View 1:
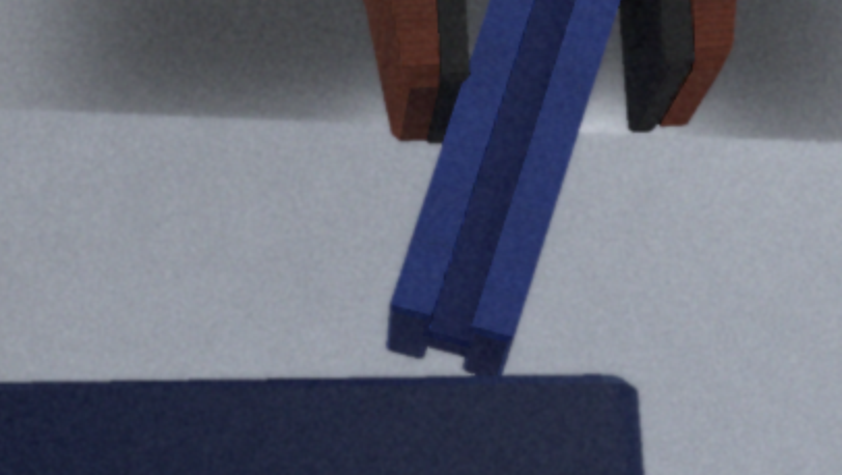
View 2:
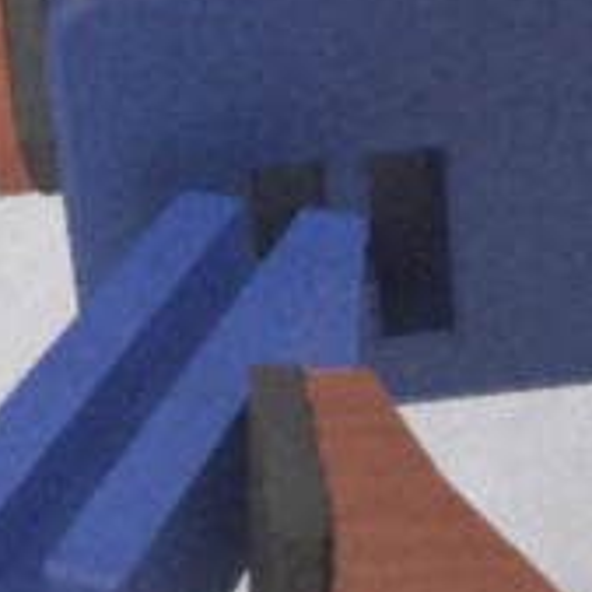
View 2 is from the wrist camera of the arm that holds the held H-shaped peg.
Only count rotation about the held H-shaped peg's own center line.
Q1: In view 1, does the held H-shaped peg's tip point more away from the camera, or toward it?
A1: Toward

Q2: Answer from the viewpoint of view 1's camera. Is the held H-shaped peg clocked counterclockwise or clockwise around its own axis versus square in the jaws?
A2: Counterclockwise

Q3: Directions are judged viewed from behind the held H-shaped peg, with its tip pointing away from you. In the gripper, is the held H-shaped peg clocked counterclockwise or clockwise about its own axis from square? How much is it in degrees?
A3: Clockwise, 2°
